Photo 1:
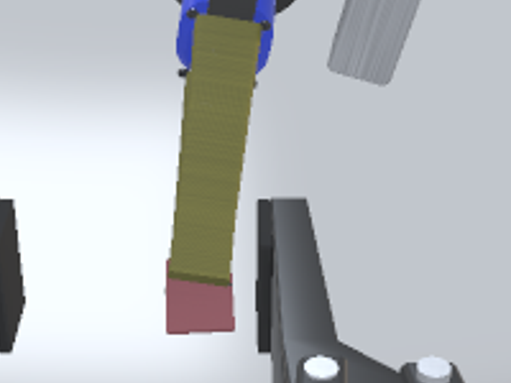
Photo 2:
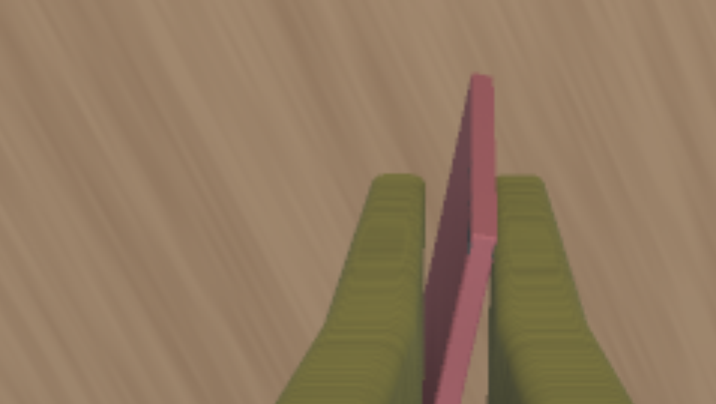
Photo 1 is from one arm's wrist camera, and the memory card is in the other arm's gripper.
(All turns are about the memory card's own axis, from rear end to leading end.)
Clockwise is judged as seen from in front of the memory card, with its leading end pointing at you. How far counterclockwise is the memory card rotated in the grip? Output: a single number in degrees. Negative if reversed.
+10

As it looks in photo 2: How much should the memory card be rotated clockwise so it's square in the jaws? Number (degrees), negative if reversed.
-10

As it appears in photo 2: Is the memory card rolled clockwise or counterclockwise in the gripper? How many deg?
Clockwise, 10 degrees

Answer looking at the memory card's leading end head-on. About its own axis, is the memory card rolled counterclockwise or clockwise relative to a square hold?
Counterclockwise
